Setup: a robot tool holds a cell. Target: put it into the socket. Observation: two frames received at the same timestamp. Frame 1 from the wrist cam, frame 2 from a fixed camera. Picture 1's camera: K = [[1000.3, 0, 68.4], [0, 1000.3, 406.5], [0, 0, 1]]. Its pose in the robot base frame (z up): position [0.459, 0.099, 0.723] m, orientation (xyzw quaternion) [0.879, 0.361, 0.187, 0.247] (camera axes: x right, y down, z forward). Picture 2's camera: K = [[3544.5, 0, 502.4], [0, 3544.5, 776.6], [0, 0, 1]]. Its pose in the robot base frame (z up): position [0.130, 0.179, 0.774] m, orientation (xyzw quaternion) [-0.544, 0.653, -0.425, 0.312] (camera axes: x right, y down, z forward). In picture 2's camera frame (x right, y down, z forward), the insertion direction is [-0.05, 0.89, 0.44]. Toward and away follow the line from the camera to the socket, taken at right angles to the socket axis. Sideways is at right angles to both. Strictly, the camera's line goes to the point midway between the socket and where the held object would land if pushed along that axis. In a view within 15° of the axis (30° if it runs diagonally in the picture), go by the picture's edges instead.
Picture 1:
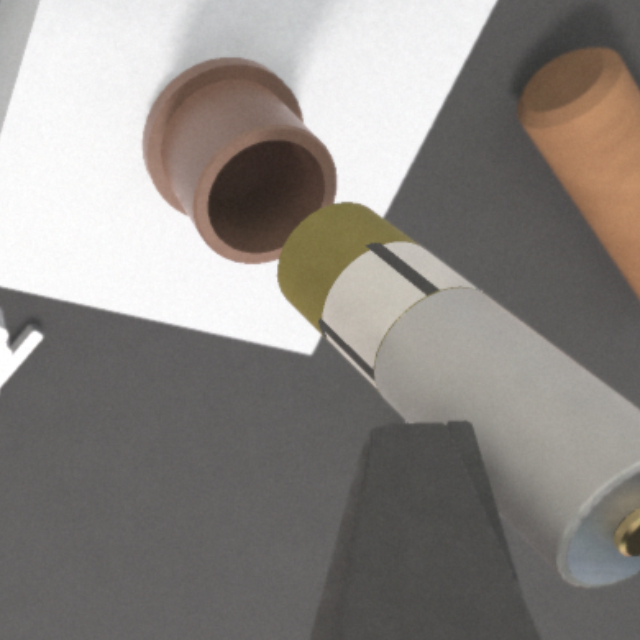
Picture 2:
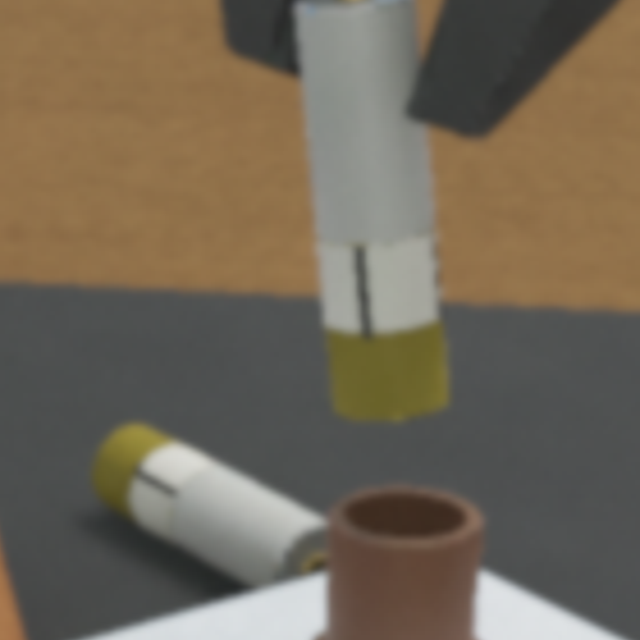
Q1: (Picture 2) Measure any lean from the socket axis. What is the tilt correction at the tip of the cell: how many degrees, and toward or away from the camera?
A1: 4° away from the camera
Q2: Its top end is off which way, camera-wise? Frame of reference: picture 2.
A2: Away from the camera.
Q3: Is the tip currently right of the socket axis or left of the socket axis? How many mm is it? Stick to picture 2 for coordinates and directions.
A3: 2.3 mm left
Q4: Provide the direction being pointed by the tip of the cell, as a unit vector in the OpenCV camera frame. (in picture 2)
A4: [0.07, 0.92, 0.38]
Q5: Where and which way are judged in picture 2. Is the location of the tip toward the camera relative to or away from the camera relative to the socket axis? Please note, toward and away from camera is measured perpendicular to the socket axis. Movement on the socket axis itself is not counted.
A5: Away
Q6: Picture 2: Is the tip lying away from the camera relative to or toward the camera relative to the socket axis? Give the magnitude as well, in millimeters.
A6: 4.0 mm away
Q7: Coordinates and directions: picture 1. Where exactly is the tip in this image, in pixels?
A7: (329, 256)
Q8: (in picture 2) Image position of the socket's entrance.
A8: (405, 515)
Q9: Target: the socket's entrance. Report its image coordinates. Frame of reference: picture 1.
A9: (266, 198)
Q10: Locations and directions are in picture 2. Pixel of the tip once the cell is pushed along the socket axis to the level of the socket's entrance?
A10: (387, 502)
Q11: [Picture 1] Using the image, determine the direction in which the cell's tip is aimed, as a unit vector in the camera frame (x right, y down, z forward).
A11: [-0.29, -0.55, 0.78]
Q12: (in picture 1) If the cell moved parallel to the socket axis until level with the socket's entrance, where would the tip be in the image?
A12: (294, 212)
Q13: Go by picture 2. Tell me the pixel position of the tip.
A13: (391, 406)
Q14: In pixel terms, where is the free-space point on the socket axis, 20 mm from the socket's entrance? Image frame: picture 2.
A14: (412, 361)
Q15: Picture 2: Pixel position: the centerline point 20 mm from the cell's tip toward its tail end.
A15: (377, 246)
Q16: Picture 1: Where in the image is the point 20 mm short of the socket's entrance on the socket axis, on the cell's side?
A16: (321, 270)
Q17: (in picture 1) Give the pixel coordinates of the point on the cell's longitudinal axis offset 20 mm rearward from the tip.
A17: (425, 339)
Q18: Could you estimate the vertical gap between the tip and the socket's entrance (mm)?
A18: 12.7
